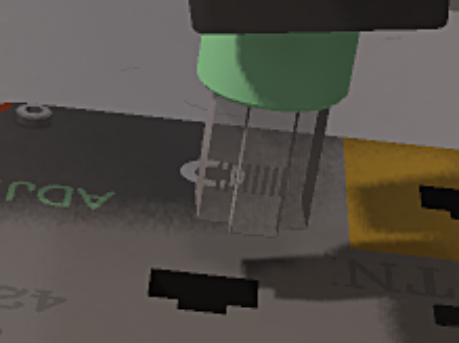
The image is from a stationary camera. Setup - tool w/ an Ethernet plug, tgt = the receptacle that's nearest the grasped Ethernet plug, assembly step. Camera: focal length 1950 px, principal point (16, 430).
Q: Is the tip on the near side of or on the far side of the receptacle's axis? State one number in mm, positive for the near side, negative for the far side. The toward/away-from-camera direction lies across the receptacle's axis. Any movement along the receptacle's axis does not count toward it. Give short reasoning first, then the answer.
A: Tip at (249, 212), receptacle at (203, 288)
Gap along the axis ≈ 8.5 mm
Pushed straight in, it lands at (239, 282)
Its miss has a component of 10.4 px to the far side
Scale that way ≈ 4.1 px/mm
Offset = 10.4 / 4.1 = 2.5 mm
So: -2.5

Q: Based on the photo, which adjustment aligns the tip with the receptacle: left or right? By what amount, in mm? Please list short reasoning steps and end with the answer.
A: Tip at (249, 212), receptacle at (203, 288)
Gap along the axis ≈ 8.5 mm
Pushed straight in, it lands at (239, 282)
Its miss has a component of 35.2 px right
Scale that way ≈ 9.2 px/mm
Offset = 35.2 / 9.2 = 3.8 mm
So: left, 3.8 mm

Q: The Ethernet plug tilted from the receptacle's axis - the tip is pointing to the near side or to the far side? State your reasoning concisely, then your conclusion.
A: If it were straight, the Ethernet plug would be seen about 66° from end-on
It's seen about 63° from end-on
Its tail end leans 66 - 63 = 3° to the near side, so its tip points to the far side
So: far side
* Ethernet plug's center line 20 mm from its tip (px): (279, 38)
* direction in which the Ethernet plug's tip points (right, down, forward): [-0.08, 0.82, 0.56]
